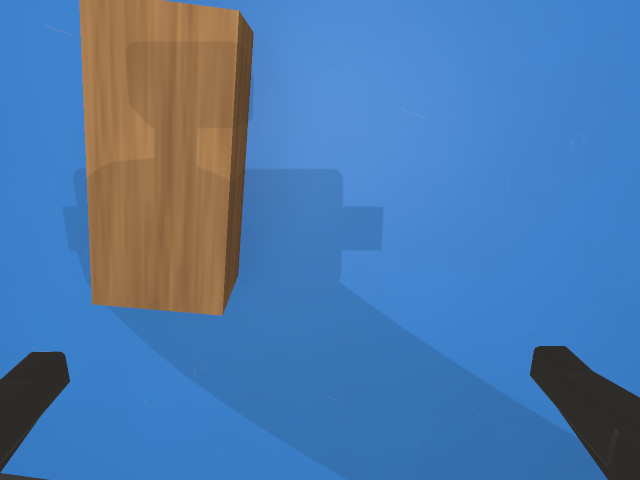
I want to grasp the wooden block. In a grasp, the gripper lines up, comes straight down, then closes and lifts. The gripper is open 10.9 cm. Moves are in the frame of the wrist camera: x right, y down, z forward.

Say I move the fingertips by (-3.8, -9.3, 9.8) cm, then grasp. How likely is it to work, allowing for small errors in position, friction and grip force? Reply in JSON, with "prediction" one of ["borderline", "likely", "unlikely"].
{"prediction": "likely"}

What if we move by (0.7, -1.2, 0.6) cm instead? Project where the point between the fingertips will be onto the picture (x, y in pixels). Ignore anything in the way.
(333, 309)
